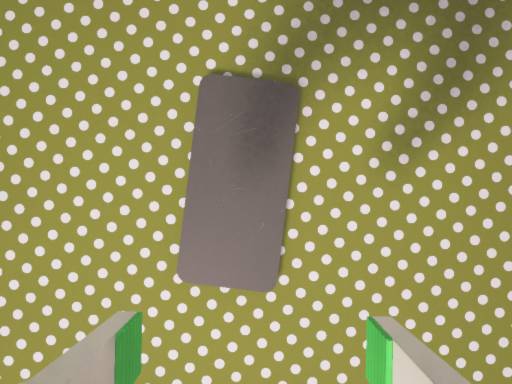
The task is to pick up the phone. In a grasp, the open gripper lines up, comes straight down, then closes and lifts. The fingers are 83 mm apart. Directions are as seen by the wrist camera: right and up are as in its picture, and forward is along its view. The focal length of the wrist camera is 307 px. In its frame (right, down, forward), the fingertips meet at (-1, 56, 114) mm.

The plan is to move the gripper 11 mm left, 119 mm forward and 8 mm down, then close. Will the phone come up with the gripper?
No.

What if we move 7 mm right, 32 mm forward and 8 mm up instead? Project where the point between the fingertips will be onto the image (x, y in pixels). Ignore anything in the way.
(269, 294)

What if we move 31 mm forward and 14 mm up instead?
(254, 281)

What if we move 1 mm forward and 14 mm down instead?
(253, 378)

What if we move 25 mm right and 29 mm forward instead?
(307, 313)
